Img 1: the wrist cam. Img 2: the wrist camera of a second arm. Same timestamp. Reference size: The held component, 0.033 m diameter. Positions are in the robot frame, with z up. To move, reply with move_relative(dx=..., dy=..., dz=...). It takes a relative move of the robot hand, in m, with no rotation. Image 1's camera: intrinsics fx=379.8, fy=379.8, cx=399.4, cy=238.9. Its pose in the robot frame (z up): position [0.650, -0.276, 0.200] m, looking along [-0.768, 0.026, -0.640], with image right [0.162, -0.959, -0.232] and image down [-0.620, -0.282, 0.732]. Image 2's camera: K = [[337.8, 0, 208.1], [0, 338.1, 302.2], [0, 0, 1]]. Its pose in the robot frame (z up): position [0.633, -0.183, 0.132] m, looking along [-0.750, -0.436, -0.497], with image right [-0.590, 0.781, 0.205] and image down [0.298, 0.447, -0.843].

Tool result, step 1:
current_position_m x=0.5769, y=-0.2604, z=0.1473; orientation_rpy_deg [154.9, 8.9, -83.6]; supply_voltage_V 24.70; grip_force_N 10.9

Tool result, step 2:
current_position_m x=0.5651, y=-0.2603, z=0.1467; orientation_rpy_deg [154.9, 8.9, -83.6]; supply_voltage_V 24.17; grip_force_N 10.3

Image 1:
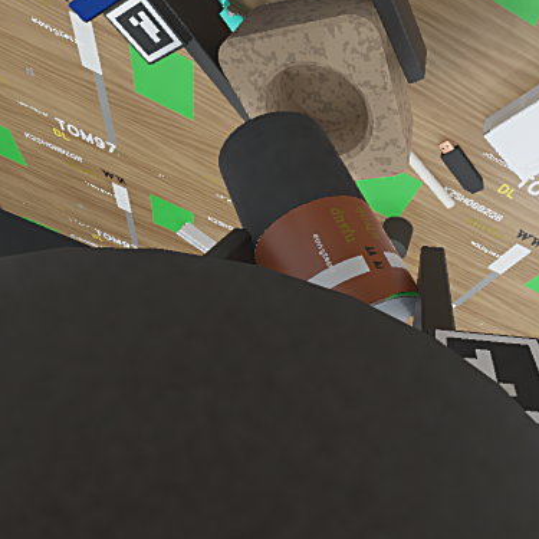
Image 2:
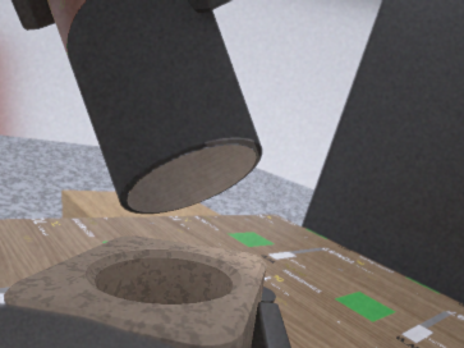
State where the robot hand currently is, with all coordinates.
x=0.5651, y=-0.2603, z=0.1467
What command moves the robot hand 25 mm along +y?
move_relative(dx=0.0000, dy=0.0250, dz=0.0000)
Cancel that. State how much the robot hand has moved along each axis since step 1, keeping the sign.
x=-0.0118, y=0.0001, z=-0.0006
